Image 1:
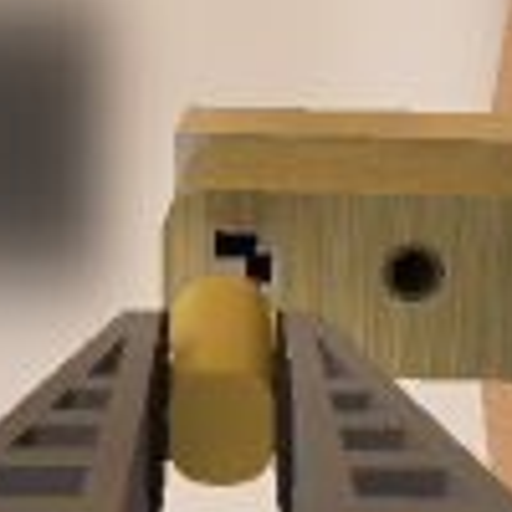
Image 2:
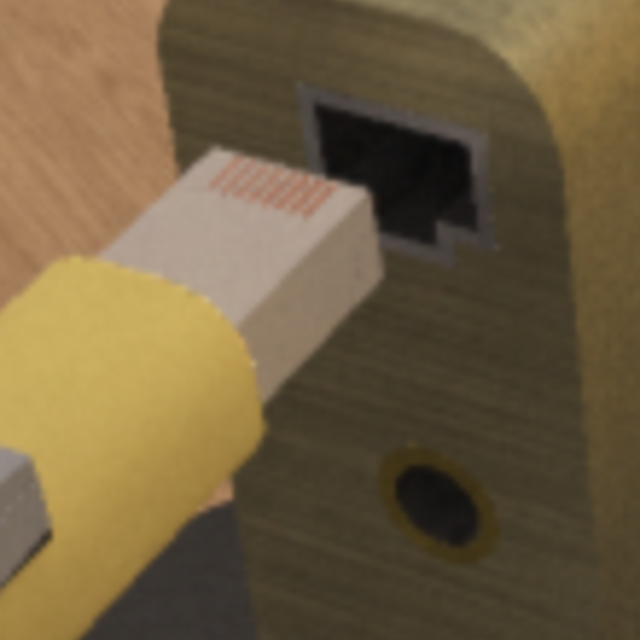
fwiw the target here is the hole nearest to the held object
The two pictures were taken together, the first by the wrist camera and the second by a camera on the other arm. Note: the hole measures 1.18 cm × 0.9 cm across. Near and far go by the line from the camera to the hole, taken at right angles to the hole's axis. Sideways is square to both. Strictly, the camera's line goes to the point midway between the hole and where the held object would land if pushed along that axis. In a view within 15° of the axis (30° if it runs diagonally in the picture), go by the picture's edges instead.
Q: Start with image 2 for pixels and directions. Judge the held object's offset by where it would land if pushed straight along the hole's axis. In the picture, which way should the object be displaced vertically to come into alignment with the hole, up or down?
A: Down
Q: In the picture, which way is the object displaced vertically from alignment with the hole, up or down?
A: Up
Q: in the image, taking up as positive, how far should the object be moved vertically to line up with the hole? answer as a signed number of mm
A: -2.1 mm
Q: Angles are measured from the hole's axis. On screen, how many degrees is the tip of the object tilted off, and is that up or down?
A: 2°, up
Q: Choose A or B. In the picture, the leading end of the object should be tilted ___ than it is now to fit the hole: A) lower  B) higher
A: A
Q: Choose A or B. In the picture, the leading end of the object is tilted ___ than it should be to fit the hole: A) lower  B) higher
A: B
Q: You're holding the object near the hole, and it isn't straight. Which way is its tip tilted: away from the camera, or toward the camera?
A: toward
